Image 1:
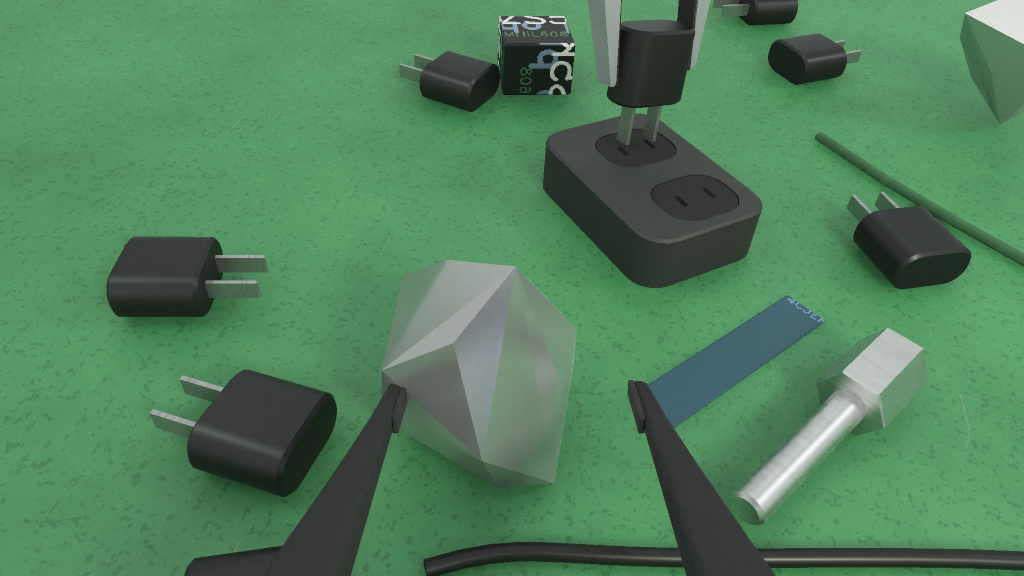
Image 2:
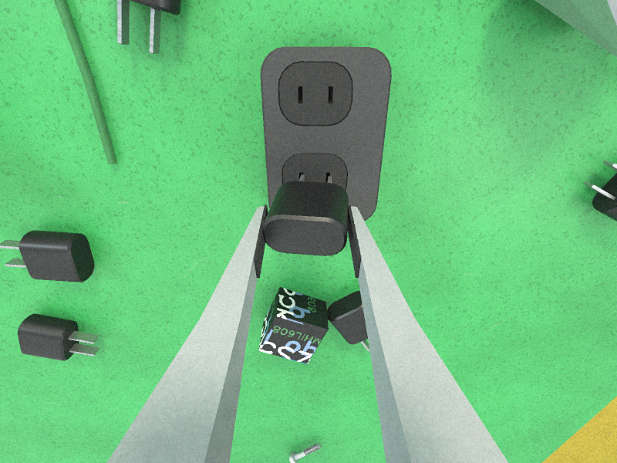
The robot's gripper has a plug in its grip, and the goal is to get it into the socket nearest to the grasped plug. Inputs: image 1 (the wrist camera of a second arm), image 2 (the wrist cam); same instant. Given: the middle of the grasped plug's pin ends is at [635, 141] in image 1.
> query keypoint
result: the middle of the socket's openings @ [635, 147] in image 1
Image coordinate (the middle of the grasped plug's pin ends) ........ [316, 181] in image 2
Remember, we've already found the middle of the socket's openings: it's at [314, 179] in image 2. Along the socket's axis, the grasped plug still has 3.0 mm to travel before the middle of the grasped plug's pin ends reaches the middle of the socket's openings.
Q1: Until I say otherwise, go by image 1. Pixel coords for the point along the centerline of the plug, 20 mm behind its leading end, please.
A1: [645, 91]
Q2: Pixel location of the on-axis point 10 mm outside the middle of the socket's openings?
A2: [639, 124]
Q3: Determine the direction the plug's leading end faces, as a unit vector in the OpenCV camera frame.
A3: [-0.10, 0.84, 0.53]
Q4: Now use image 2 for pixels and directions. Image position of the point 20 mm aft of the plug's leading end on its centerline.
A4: [311, 203]
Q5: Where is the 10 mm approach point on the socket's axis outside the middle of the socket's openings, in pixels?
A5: [315, 186]
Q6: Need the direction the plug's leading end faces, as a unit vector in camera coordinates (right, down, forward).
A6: [0.12, -0.57, 0.81]
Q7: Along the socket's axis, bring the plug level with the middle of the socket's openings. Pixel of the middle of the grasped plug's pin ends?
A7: [316, 179]
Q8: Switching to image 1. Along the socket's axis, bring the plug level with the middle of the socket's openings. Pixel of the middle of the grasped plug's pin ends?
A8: [634, 147]
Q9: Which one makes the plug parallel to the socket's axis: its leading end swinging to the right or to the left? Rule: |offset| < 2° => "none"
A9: none
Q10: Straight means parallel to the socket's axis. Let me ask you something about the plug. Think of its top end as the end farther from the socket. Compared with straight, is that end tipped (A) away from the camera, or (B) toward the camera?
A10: A
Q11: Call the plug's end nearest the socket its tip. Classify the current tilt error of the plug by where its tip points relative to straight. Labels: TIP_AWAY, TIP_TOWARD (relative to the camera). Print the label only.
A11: TIP_TOWARD
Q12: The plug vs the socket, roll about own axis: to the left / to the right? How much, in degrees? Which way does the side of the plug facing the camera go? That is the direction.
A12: 0°
